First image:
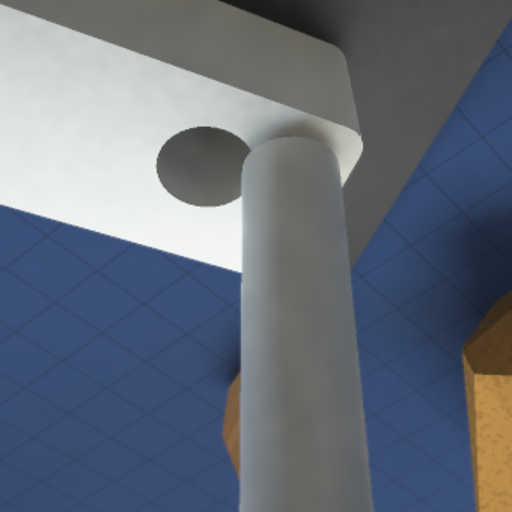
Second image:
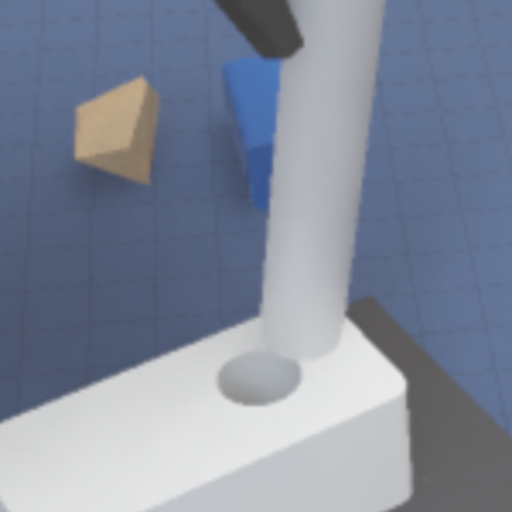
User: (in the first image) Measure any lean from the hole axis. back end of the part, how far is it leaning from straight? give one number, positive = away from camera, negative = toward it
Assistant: +11°

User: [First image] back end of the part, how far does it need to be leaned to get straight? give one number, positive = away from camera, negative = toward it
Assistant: -11°

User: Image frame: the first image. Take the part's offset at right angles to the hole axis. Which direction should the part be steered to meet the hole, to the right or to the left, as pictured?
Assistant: It should be steered to the left.

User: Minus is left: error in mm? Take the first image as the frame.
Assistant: 12 mm
